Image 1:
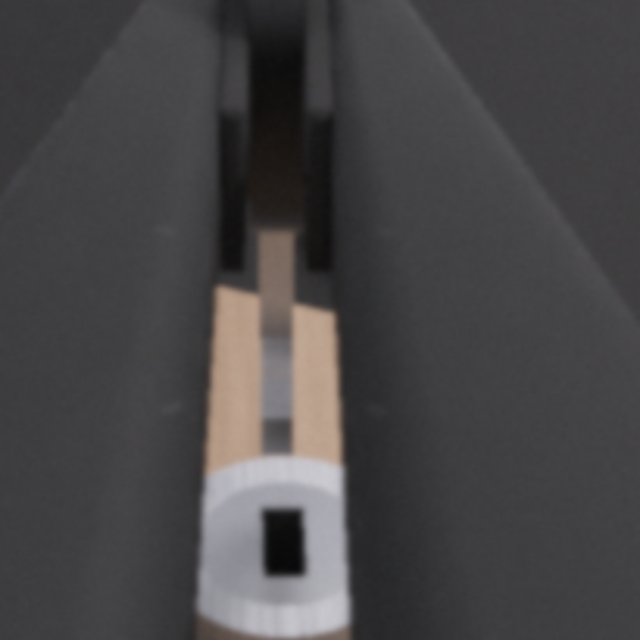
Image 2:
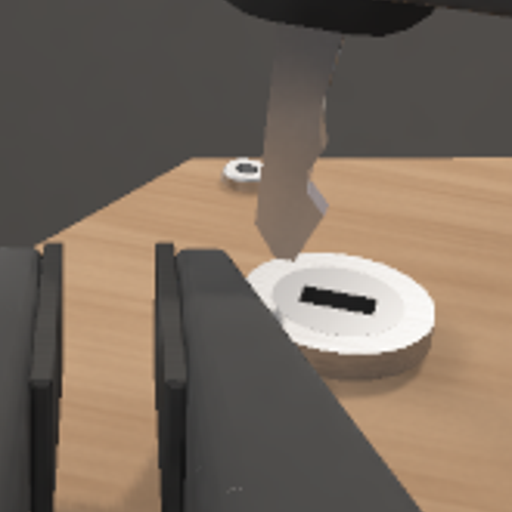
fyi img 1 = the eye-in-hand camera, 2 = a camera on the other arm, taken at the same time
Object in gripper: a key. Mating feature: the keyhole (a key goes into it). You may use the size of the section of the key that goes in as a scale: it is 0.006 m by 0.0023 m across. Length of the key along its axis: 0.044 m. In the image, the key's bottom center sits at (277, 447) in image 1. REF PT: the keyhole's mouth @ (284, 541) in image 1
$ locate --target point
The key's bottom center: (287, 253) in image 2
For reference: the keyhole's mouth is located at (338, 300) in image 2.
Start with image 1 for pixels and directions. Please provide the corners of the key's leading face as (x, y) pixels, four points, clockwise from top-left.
(260, 438), (293, 439), (293, 456), (260, 456)

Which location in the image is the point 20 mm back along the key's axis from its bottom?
(276, 214)

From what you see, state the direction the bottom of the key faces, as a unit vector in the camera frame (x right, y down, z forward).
[0.00, 0.91, 0.41]

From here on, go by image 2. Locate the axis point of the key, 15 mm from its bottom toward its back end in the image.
(305, 103)

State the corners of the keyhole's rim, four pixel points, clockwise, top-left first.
(303, 285), (377, 299), (373, 316), (298, 302)

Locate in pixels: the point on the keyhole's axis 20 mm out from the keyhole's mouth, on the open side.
(366, 101)

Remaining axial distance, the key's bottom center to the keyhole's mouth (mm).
4.0 mm

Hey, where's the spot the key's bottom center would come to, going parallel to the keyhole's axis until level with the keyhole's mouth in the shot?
(282, 292)

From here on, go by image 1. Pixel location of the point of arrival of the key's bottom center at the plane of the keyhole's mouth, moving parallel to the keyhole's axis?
(277, 491)

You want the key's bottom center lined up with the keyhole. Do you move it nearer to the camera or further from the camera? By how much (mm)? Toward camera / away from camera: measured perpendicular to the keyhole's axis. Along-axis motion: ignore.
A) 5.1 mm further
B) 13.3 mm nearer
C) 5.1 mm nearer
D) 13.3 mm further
C

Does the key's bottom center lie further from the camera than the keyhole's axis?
yes

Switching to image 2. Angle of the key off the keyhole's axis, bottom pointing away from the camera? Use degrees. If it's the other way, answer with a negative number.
0
